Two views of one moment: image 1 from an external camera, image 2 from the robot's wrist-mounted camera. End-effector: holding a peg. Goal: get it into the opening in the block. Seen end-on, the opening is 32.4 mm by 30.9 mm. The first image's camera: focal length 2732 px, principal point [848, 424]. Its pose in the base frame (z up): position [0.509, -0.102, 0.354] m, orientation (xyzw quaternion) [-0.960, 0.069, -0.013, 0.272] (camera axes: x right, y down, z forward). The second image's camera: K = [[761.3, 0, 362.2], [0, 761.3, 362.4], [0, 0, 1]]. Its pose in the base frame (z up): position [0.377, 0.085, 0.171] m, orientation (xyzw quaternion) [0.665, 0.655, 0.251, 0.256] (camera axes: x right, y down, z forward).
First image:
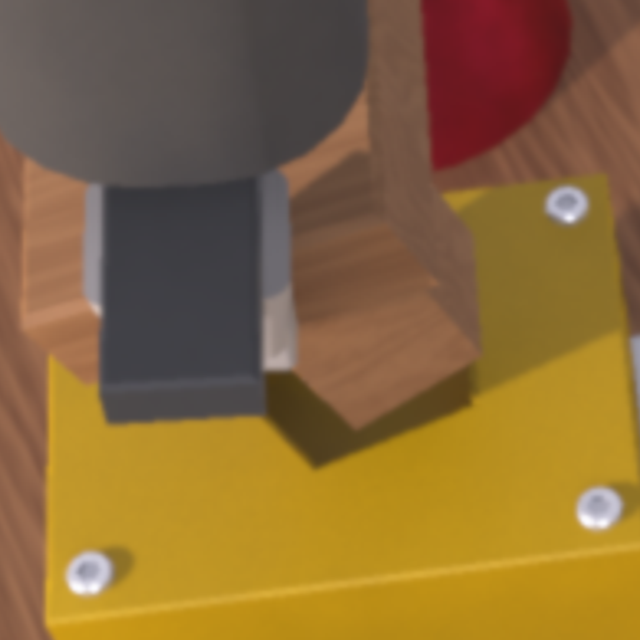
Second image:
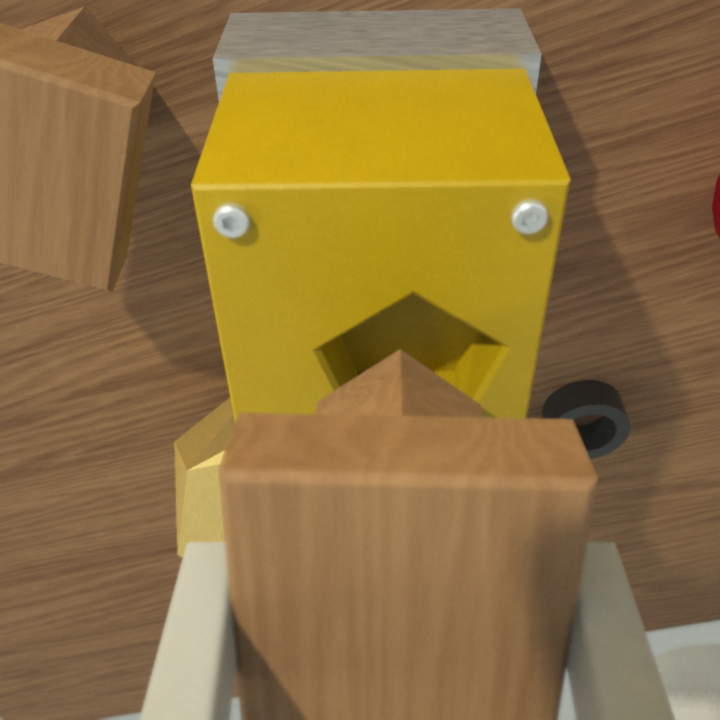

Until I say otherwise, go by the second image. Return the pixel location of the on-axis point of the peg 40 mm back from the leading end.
[400, 581]
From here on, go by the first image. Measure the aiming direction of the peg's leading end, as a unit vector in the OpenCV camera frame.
[0.29, 0.44, 0.85]
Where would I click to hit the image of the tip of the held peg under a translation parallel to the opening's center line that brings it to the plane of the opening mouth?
[396, 358]
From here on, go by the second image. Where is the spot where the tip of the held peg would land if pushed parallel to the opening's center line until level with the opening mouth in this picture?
[396, 392]
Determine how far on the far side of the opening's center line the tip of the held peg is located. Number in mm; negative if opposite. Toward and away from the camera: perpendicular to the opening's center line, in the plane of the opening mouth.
5
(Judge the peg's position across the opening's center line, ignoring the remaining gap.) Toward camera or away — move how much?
5 mm toward the camera.
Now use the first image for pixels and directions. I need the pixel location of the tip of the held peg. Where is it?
[386, 320]
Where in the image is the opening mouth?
[355, 346]
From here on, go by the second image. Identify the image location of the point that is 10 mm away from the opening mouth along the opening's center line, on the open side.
[413, 411]
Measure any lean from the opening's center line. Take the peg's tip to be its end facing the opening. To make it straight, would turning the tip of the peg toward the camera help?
Yes
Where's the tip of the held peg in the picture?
[398, 425]
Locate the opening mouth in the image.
[410, 372]
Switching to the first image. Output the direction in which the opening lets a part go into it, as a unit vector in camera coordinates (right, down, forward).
[0.01, 0.52, 0.85]
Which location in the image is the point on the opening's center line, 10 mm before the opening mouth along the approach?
[341, 301]
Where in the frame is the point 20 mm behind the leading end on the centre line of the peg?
[310, 237]
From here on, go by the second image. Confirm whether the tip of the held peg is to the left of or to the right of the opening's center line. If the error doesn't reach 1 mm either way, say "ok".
Left
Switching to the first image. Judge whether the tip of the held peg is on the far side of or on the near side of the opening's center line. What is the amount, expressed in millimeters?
Near side, 3 mm
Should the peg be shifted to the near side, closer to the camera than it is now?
No
